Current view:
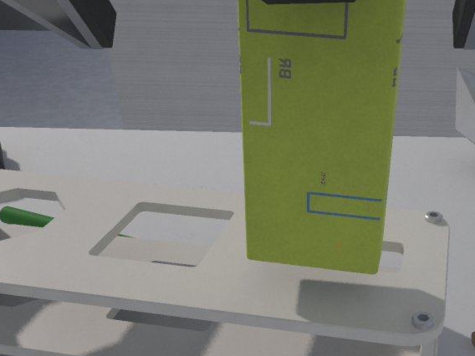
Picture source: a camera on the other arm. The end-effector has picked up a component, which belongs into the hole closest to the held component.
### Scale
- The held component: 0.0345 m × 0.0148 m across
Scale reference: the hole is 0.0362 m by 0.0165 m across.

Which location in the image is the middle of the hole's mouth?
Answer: [341, 251]

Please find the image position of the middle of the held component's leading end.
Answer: [315, 254]

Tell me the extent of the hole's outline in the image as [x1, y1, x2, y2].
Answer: [274, 230, 405, 273]

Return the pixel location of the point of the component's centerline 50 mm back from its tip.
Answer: [322, 57]

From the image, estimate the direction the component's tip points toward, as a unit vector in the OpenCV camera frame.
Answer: [-0.05, 0.86, 0.51]

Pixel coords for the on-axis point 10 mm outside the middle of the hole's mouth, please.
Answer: [342, 221]

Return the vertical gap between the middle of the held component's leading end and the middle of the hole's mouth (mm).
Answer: 8.0 mm

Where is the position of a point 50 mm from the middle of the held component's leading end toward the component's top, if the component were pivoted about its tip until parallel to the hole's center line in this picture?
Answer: [313, 61]

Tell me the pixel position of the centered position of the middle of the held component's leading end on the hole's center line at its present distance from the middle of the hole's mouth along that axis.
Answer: [342, 227]

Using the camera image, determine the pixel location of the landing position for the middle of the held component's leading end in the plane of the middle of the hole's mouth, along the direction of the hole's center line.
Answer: [316, 278]

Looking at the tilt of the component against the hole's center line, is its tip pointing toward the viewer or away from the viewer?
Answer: Toward

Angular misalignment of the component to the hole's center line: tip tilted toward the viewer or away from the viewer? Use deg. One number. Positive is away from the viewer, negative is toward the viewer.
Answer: -5

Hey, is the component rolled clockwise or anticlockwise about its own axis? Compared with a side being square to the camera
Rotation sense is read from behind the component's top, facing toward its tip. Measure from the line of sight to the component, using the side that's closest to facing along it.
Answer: Clockwise

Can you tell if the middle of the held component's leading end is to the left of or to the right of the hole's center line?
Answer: Left

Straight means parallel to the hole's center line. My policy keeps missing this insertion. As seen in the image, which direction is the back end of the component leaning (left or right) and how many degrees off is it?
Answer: Right, 2 degrees

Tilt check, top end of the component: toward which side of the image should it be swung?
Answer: Left

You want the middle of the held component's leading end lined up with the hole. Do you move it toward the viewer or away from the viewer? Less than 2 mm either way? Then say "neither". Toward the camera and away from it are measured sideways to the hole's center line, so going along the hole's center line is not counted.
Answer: Away

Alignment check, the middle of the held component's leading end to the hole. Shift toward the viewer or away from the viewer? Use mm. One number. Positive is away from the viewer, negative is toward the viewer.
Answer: 14.3

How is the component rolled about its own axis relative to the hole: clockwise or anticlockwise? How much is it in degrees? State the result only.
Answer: Anticlockwise, 1 deg

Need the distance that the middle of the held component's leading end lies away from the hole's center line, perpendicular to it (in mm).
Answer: 16.1 mm
